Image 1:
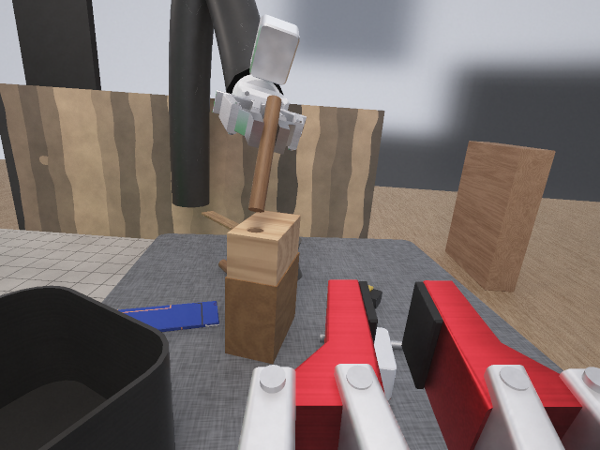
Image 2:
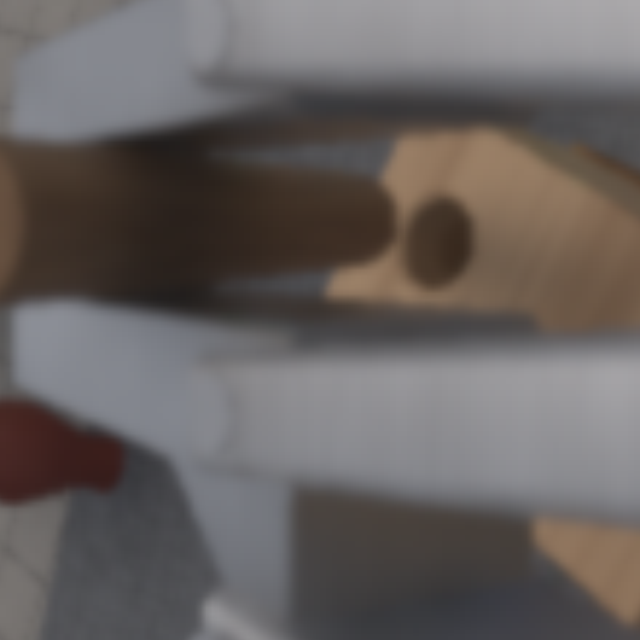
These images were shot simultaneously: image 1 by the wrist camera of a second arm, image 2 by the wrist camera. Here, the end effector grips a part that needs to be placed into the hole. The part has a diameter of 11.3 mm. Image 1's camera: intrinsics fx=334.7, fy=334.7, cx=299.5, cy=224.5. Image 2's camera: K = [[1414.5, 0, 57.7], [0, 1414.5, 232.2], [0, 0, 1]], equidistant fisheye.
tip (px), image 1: (256,210)
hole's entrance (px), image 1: (255,229)
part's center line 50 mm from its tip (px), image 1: (267,144)
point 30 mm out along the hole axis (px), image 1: (256,188)
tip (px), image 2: (353,220)
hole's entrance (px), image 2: (434,243)
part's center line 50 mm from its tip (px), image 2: (184,220)
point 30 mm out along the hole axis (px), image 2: (253,191)
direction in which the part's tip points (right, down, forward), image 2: [0.47, -0.01, 0.88]
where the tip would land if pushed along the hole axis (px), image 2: (433,243)
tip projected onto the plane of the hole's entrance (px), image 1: (255,229)
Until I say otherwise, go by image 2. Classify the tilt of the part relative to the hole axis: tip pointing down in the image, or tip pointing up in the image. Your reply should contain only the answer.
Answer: up
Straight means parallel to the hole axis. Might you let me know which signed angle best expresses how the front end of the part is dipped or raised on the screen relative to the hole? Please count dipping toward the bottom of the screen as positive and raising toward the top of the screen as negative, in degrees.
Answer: -4°
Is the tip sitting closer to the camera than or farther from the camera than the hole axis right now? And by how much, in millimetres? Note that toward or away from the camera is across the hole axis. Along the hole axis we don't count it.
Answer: farther, 0.1 mm
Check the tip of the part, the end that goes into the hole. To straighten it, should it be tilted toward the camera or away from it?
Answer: Toward the camera
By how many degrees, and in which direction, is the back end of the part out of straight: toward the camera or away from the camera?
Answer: 31°, toward the camera
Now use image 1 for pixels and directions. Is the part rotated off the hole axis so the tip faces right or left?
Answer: left
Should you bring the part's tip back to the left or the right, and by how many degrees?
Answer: The right, 7°
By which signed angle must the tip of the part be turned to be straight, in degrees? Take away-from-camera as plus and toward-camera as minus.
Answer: +30°
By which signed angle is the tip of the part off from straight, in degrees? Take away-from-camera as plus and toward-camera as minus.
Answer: -30°
